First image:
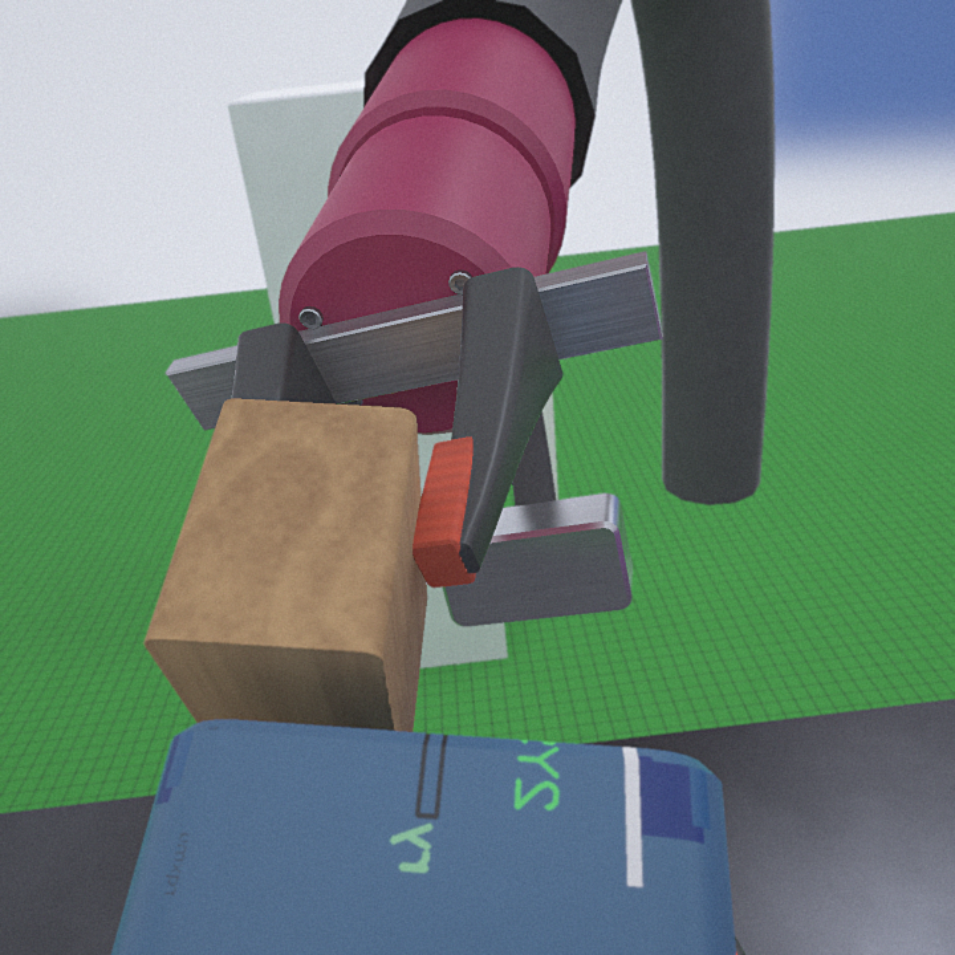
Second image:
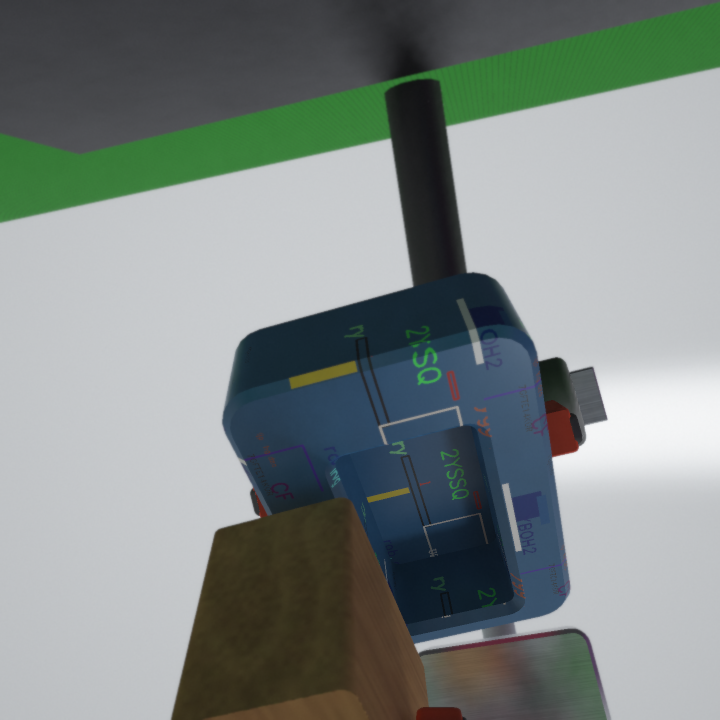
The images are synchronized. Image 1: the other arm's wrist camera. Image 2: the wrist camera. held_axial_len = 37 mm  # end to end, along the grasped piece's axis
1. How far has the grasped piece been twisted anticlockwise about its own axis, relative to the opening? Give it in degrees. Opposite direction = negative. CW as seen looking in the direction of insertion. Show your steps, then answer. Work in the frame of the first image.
Across its leading end, its midline runs from (200, 728) to (396, 741)
Matched to the opening, that would run from (201, 729) to (396, 739)
So it's rolled about 2° anticlockwise
=> 2
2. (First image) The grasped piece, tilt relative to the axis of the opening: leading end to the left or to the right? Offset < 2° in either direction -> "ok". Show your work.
Leading end at (298, 734)
30 mm back along its center line: (333, 551)
If it were straight, that would be at (335, 546)
The difference has a component of 1.7 px to the left
At about 6.3 px/mm, that's 1.7 / 6.3 = 0.3 mm
Its tail end leans asin(0.3 / 30) = 1° that way, so its leading end points to the right
=> ok
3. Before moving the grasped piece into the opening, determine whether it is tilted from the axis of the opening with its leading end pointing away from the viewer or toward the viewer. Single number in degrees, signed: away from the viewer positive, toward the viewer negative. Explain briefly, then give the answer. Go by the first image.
Leading end at (298, 734)
30 mm back along its center line: (333, 551)
If it were straight, that would be at (335, 546)
The difference has a component of 5.3 px away from the viewer
At about 2.97 px/mm, that's 5.3 / 2.97 = 1.8 mm
Its tail end leans asin(1.8 / 30) = 3° that way, so its leading end points toward the viewer
=> -3
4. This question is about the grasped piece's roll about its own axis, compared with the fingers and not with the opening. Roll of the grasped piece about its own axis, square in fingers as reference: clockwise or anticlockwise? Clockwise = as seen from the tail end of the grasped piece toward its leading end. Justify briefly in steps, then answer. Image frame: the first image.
Across its leading end, its midline runs from (200, 728) to (396, 741)
Square in the fingers, that would run from (214, 740) to (388, 728)
So it's rolled about 20° anticlockwise
=> Anticlockwise
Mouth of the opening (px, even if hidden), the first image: (468, 811)
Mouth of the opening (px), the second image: (434, 544)
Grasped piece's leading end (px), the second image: (328, 607)
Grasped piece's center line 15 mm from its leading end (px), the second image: (326, 675)
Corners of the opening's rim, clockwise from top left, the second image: (332, 465), (477, 429), (517, 607), (401, 633)
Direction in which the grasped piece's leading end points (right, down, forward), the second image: [-0.03, -0.50, 0.86]
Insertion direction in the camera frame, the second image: [-0.06, -0.55, 0.84]
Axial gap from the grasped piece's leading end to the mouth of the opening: 8.0 mm
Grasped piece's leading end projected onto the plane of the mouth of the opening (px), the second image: (327, 575)
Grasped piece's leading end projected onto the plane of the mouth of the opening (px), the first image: (286, 794)
